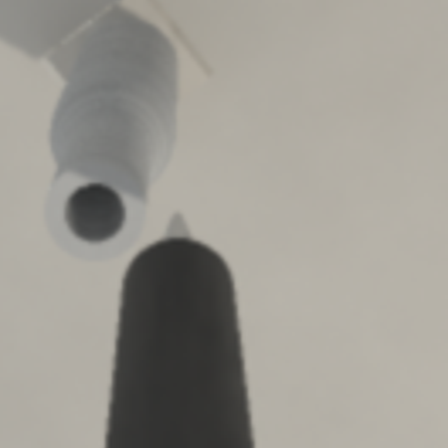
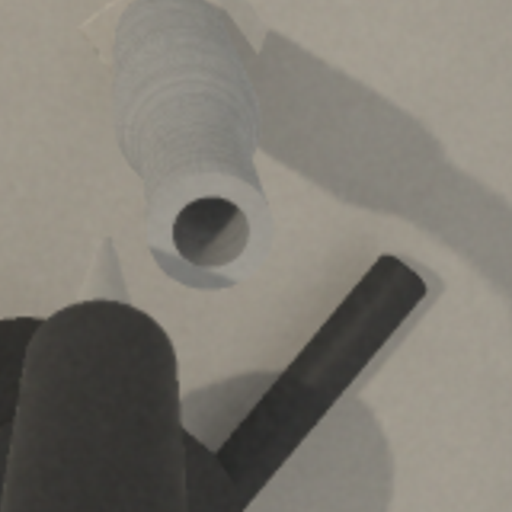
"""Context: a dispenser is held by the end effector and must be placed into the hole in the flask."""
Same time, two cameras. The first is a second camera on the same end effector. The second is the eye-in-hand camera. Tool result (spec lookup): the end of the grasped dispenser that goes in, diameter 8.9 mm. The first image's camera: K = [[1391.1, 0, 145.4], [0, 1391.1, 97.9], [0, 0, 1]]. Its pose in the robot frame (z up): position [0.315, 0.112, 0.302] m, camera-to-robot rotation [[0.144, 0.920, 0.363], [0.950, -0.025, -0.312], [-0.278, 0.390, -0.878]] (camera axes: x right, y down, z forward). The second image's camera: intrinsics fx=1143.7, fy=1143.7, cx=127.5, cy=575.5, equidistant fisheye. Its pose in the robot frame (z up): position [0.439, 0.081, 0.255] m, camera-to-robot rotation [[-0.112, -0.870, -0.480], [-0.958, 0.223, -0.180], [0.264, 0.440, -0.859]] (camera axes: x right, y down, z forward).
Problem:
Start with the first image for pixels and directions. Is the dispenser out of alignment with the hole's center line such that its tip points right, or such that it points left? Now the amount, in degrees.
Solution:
Left, 1 deg

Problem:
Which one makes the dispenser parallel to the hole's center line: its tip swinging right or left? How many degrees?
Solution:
Right, 1 deg

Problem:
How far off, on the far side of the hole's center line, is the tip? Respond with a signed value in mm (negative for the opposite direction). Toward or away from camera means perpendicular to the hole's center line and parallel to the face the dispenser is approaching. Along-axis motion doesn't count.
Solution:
-2

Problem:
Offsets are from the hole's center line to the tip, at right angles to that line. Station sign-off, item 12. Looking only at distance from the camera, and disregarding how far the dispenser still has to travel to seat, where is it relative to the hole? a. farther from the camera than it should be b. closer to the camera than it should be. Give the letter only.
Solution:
b

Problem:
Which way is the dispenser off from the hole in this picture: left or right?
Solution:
right

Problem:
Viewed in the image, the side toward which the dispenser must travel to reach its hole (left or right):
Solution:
Left

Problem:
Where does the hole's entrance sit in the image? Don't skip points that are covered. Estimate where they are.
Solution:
[94, 213]

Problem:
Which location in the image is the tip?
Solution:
[177, 217]

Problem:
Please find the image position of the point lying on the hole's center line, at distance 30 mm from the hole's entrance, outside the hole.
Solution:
[80, 278]

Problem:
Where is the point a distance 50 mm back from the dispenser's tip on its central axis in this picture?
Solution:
[178, 343]

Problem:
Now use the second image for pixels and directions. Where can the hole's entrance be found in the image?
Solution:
[210, 232]

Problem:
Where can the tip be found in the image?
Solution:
[106, 243]

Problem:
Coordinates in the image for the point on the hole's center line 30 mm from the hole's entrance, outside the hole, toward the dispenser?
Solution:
[232, 339]

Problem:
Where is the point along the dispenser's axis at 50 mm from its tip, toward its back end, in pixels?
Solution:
[96, 467]

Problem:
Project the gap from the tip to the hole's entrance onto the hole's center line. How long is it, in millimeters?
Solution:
4 mm

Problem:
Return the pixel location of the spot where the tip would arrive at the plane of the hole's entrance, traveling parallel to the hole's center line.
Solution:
[106, 233]

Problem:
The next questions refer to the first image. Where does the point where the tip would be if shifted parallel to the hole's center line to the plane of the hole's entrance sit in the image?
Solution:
[177, 210]
